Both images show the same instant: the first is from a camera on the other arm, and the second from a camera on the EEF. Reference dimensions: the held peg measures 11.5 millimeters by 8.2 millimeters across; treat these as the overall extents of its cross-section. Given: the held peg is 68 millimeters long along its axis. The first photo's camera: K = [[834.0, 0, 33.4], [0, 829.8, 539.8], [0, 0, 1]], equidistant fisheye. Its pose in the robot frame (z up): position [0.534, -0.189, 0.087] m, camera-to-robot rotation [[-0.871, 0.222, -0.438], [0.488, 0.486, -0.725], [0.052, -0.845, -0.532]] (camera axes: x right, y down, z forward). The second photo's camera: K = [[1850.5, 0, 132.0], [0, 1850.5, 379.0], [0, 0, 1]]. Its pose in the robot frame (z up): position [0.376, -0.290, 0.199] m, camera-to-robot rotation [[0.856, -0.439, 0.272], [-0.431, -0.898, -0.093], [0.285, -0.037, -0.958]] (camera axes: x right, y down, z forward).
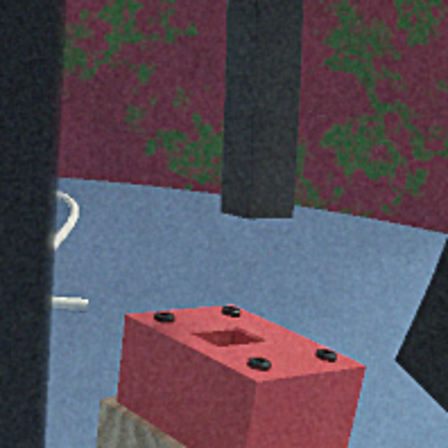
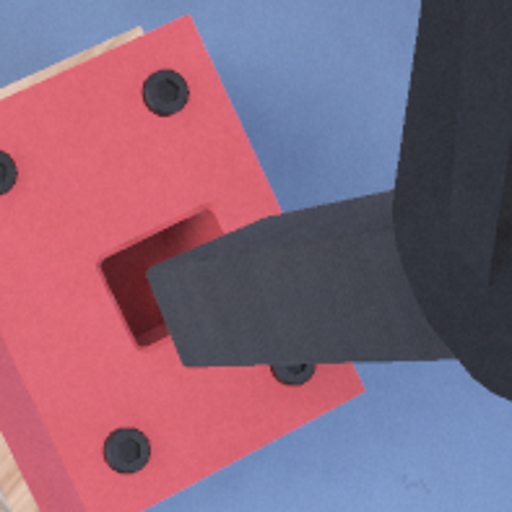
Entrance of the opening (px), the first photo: (227, 336)
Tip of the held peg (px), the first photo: (256, 215)
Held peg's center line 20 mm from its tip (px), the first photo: (262, 109)
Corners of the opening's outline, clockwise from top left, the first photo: (188, 331), (235, 326), (265, 340), (218, 346)
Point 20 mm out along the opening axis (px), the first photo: (241, 233)
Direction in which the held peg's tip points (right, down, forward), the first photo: [0.01, 0.86, 0.51]
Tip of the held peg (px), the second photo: (228, 291)
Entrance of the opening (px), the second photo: (177, 277)
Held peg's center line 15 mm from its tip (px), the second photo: (313, 280)
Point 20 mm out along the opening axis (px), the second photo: (255, 254)
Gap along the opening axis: 23.2 mm
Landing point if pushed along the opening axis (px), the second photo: (140, 313)
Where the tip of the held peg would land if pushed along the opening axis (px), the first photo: (240, 331)

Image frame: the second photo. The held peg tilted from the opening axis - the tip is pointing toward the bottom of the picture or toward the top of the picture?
Up

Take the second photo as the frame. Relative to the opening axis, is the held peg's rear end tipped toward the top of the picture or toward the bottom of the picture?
Down

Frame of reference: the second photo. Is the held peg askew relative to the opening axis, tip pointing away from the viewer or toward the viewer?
Toward

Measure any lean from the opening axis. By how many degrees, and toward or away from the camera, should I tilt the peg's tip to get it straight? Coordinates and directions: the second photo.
3 degrees, away from the camera.

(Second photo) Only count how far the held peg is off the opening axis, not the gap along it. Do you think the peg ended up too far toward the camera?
Yes

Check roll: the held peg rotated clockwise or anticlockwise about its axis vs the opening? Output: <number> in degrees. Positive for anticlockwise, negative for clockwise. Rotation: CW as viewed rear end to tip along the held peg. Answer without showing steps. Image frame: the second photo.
-3

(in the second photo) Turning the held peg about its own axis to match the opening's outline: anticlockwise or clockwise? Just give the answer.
Anticlockwise
